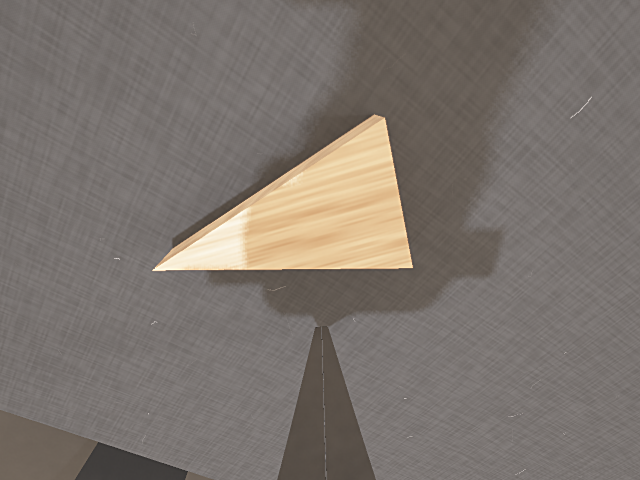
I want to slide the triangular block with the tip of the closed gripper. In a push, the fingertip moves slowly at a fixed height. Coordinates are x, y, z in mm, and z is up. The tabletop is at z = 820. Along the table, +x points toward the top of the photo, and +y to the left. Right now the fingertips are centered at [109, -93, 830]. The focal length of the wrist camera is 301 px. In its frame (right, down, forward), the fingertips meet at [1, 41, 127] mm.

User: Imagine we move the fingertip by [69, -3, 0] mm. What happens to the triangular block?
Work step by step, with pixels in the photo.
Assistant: The push goes from [321, 336] to [332, 174].
In the photo, it goes mostly up.
The center of mass is at [312, 216].
The push's line passes right of the center of mass.
Pushing up, right of the center of mass, turns it counterclockwise.
Answer: It slides, and turns counterclockwise by about 30° (seen from above).
